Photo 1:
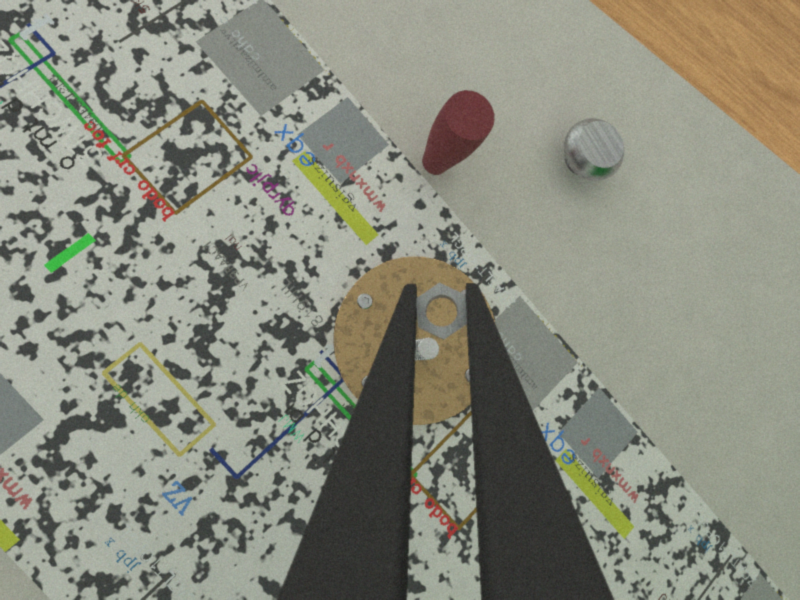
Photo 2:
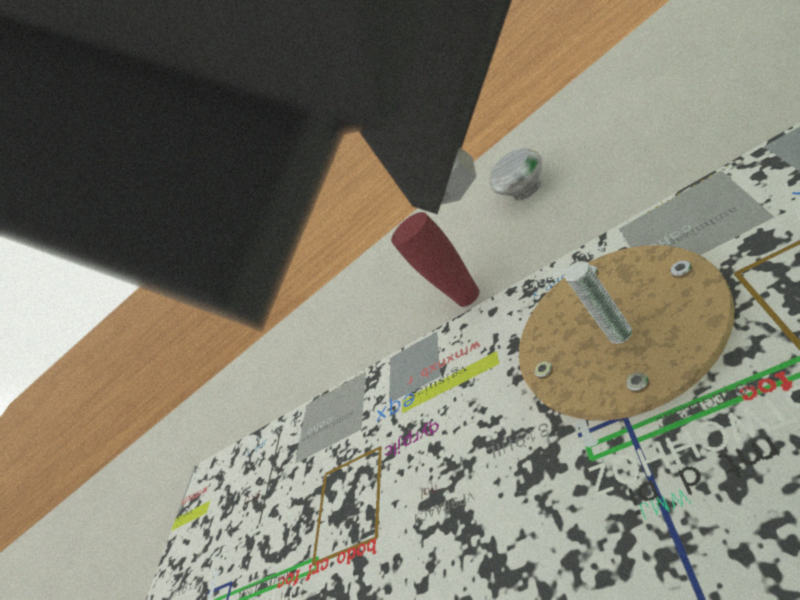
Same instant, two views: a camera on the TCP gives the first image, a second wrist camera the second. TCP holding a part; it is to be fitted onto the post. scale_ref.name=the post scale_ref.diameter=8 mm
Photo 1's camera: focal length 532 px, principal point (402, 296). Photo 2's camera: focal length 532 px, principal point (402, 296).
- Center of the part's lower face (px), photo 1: (441, 312)
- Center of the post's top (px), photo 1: (428, 348)
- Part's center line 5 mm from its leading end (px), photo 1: (441, 311)
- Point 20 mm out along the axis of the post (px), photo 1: (445, 346)
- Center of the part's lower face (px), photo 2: (456, 181)
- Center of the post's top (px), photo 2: (576, 270)
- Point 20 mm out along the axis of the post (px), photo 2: (543, 223)
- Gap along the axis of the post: 45.3 mm
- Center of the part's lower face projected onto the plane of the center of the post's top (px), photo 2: (541, 292)
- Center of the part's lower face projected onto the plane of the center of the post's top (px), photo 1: (404, 325)

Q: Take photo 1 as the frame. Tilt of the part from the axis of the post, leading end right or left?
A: Right

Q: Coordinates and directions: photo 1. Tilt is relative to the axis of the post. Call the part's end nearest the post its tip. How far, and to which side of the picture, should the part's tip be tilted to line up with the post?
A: 17° to the left

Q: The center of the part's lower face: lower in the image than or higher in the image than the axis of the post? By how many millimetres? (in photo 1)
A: 8.1 mm higher

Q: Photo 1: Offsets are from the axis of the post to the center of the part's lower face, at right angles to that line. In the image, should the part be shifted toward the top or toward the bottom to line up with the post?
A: Toward the bottom
